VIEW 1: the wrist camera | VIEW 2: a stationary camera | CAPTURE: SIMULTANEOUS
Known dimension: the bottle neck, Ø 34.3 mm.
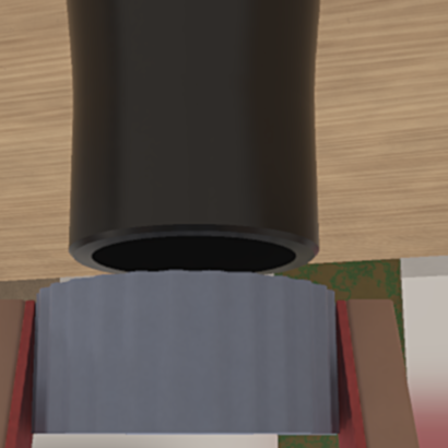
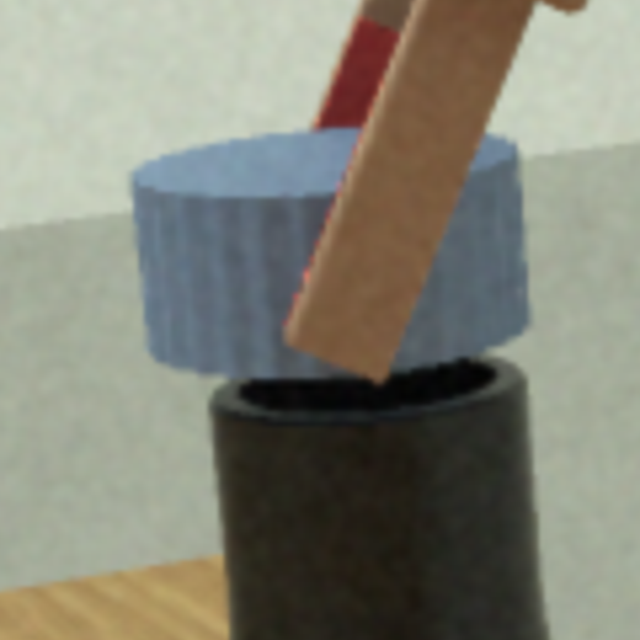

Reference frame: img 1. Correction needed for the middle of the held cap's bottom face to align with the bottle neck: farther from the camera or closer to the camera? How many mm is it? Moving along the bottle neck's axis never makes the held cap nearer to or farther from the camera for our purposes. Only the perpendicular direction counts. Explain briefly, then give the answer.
Img 1: leading end at (185, 298), bottle neck at (193, 258)
Img 2: leading end at (339, 335), bottle neck at (367, 383)
Let g be the gap along the axis, d the offset away from img 1's camera, and s the offset to the right in img 1
s ≈ -1.1 mm
In img 1 it looks 5.5 mm out along the axis: 0.98 g + 0.2 d = 5.5
In img 2 it looks -2.5 mm across the axis (right is positive): -1.0 d + 0.05 s = -2.5
Solving: g = 5.1 mm, d = 2.4 mm
Answer: Closer, 2.4 mm
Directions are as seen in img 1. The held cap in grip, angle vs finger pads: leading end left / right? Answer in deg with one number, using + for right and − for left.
0
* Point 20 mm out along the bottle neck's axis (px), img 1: (194, 406)
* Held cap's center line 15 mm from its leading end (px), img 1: (185, 408)
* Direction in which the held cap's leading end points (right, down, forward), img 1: [0.00, -0.98, 0.22]
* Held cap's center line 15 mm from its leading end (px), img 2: (327, 193)
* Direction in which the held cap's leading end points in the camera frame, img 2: [0.06, 0.92, 0.40]
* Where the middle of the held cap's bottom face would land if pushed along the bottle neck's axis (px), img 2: (343, 382)
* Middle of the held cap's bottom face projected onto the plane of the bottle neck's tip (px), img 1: (185, 262)
